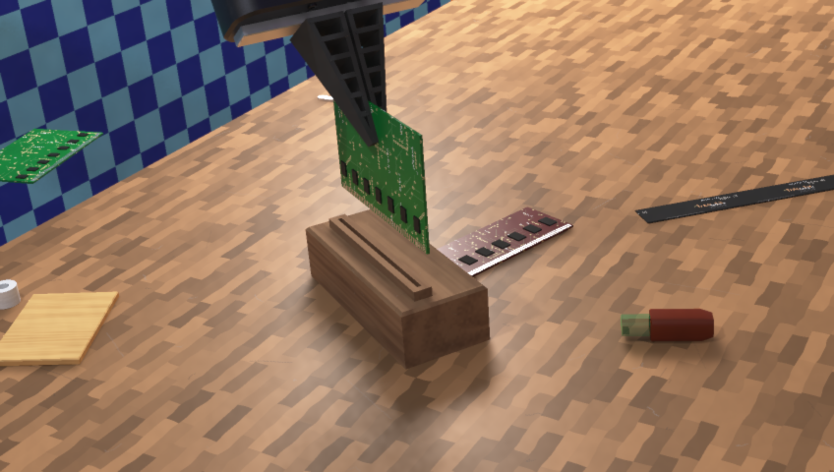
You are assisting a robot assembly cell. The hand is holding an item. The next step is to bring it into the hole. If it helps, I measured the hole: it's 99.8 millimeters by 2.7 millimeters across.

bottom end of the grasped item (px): [383, 218]
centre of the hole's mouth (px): [377, 250]
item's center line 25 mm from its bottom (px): [379, 176]
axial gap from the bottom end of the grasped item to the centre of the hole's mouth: 24.4 mm
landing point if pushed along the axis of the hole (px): [386, 258]

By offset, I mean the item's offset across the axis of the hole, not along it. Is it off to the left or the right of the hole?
right

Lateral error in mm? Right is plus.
5.0 mm

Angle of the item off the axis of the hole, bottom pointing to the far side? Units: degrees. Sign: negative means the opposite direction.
1.3

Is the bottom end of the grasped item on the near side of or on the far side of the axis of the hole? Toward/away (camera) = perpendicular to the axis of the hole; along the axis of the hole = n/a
near side

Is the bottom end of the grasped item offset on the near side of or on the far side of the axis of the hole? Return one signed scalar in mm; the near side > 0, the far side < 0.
10.2

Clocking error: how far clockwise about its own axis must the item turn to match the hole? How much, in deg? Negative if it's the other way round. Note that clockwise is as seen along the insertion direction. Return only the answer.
1.1
